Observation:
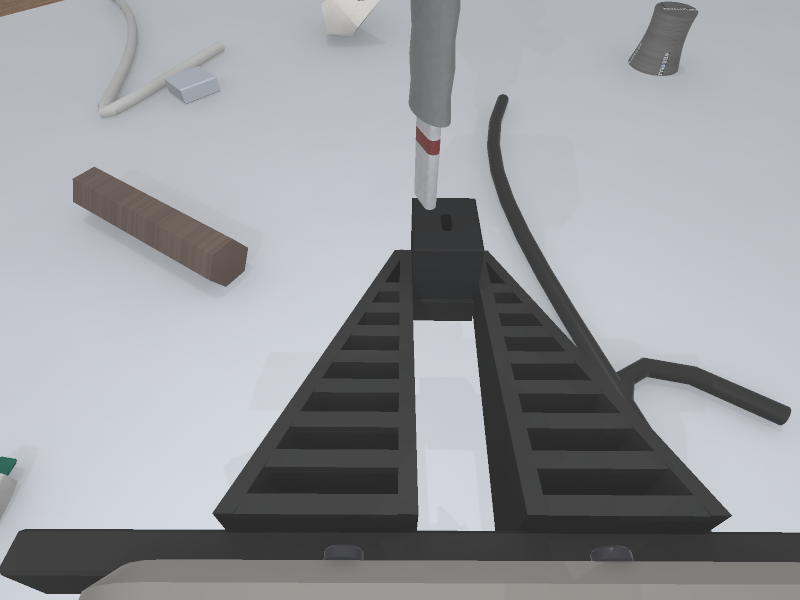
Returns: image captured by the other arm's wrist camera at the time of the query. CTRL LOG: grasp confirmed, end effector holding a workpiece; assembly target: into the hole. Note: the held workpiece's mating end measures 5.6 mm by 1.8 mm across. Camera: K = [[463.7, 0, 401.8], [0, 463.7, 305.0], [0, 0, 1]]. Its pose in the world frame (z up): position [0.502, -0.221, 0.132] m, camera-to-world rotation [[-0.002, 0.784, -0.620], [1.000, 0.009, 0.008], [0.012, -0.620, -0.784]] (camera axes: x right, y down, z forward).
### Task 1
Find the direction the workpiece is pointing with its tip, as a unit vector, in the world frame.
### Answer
[0.08, 0.01, -1.00]

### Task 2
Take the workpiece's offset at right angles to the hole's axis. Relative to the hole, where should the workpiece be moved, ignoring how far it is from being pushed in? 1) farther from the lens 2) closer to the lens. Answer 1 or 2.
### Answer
1

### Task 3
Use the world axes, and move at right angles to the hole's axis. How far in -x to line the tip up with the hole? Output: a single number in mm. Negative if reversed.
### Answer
22

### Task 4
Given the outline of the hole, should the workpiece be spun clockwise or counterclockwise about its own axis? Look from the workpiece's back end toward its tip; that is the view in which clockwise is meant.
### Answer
Clockwise

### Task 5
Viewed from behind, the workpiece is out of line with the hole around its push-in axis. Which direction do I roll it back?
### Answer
Clockwise

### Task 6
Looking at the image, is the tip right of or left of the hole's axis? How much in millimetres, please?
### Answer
Left, 4 mm

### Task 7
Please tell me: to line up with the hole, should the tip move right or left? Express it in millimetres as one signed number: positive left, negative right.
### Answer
-4

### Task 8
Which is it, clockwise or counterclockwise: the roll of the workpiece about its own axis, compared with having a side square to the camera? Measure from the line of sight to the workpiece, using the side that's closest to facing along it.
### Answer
Counterclockwise

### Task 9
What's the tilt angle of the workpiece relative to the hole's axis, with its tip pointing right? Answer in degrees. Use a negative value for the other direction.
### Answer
0

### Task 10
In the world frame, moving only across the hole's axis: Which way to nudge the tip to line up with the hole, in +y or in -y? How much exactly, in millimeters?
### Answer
+y, 6 mm

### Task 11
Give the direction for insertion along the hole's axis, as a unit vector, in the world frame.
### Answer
[0.06, 0.00, -1.00]
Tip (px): [424, 200]
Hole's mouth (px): [446, 221]
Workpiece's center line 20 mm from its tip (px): [431, 61]
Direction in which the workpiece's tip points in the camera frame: [0.00, 0.68, 0.73]
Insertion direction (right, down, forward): [-0.01, 0.67, 0.74]
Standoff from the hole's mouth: 21 mm
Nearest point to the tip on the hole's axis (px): [455, 130]
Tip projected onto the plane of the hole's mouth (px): [419, 294]
